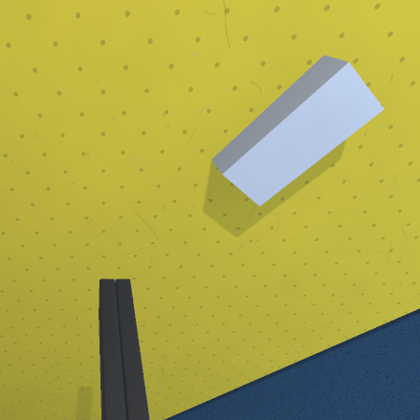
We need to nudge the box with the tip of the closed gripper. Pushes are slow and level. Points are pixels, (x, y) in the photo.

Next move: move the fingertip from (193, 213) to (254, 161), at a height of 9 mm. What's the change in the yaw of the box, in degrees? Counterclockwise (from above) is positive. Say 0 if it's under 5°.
0
